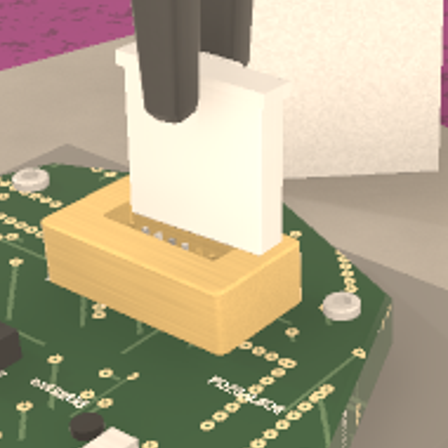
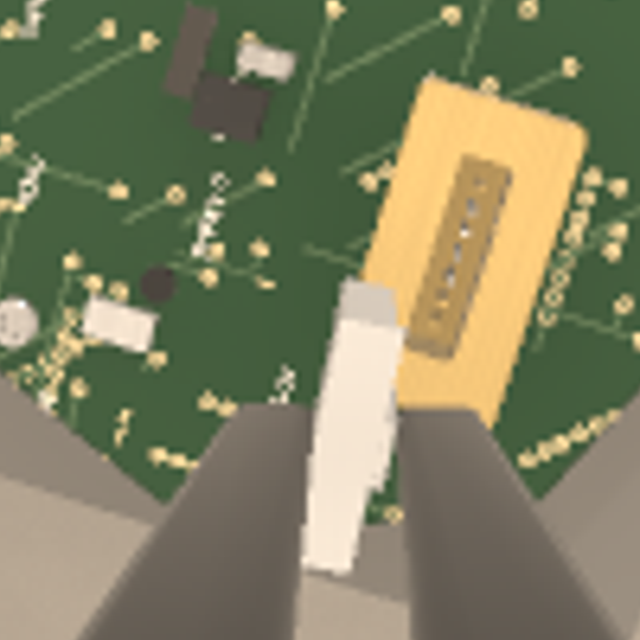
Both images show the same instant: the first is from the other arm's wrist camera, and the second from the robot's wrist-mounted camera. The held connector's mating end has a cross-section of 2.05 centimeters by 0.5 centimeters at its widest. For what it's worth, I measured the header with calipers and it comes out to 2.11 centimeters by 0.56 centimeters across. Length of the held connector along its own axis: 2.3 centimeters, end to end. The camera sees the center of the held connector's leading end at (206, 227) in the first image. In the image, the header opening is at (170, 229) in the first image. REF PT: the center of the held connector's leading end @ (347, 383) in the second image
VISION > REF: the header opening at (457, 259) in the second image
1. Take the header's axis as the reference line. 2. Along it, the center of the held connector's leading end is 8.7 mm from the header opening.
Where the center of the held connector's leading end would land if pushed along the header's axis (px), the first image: (210, 282)
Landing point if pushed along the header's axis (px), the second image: (352, 364)

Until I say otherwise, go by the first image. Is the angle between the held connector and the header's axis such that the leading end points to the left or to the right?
Left

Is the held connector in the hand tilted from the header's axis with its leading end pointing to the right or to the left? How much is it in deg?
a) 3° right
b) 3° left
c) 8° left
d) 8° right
b
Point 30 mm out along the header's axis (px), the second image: (460, 312)
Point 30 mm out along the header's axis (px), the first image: (152, 33)

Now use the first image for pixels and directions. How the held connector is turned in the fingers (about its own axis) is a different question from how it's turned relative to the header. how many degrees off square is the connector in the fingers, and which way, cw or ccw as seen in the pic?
12° cw

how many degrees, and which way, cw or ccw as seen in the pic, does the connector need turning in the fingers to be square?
12° ccw
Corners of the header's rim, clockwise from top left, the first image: (100, 215), (129, 200), (241, 244), (214, 261)
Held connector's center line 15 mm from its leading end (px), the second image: (345, 424)

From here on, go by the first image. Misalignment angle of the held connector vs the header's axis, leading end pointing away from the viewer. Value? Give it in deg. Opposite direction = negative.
-2

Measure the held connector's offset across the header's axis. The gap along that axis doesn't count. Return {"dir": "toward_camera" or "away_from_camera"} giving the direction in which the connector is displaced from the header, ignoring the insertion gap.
{"dir": "toward_camera"}

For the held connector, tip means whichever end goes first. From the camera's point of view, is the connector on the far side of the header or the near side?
The near side

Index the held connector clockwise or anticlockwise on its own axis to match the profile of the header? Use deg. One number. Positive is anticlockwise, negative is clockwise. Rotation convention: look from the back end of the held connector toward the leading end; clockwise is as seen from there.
-5

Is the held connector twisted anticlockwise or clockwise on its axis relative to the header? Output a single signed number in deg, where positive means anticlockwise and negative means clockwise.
+5

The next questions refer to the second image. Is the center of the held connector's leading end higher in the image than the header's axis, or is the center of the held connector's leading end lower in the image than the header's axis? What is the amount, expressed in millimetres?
11.1 mm lower

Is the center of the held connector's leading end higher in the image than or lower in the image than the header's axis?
Lower
